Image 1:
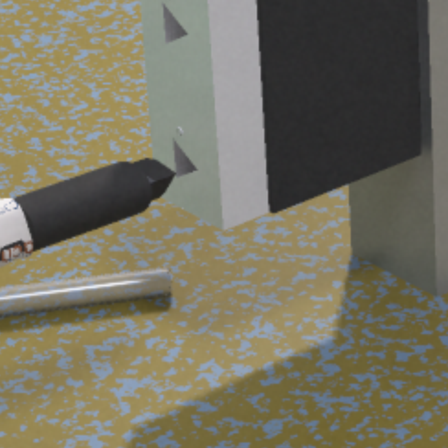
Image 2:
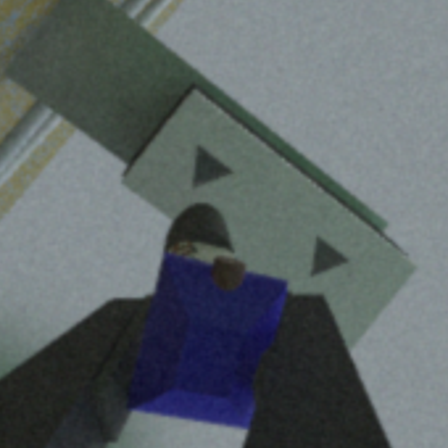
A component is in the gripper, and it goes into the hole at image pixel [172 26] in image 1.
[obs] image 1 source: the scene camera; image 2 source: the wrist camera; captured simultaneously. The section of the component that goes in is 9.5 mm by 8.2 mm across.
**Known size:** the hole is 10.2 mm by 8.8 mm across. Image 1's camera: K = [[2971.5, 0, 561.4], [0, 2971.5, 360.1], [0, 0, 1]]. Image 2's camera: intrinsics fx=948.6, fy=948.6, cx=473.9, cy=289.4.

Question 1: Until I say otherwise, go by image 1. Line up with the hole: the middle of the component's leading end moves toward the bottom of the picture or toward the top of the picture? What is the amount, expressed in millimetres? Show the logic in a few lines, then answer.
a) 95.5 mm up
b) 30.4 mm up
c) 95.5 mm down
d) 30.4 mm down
Tip at [166, 174], hole at [172, 26]
Gap along the axis ≈ 13.4 mm
Pushed straight in, it lands at [213, 156]
Its miss has a component of 136.2 px toward the bottom of the picture
Scale that way ≈ 4.48 px/mm
Offset = 136.2 / 4.48 = 30.4 mm
=> b
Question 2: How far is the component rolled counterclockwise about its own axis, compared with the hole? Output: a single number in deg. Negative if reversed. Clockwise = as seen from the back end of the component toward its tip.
24
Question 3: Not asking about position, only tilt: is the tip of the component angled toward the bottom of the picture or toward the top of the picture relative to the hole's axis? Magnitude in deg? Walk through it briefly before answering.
Tip at [166, 174]
30 mm back along its center line: [54, 213]
If it were straight, that would be at [55, 216]
The difference has a component of 3.0 px toward the top of the picture
At about 4.62 px/mm, that's 3.0 / 4.62 = 0.6 mm
Its back end leans asin(0.6 / 30) = 1° that way, so its tip points toward the bottom of the picture
=> down, 1°
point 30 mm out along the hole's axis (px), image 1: [61, 64]
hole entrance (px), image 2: [326, 257]
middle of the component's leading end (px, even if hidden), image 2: [194, 237]
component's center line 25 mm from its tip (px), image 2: [197, 262]
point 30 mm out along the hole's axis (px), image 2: [345, 286]
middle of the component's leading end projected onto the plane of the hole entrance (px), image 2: [194, 226]
